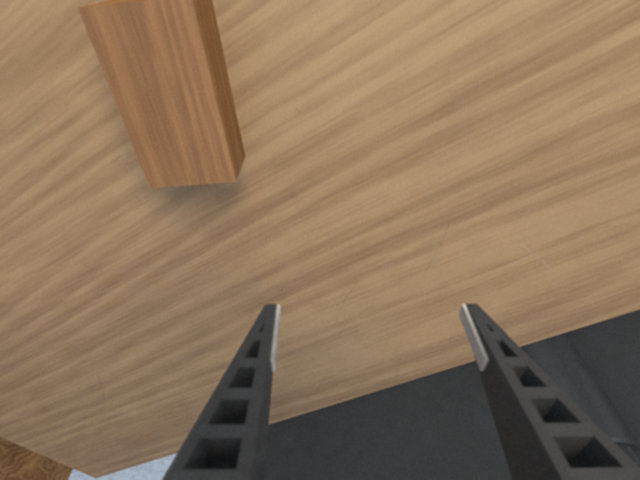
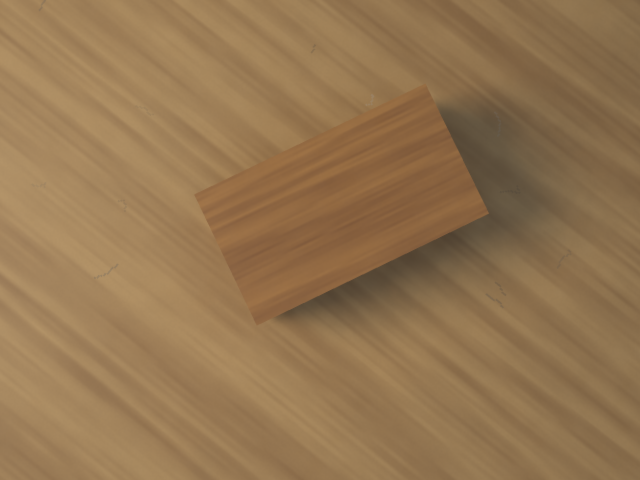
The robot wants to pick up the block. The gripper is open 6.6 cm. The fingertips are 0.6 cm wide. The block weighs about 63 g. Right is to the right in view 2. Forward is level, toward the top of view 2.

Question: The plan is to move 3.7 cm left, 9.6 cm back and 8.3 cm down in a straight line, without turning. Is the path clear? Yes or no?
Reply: No
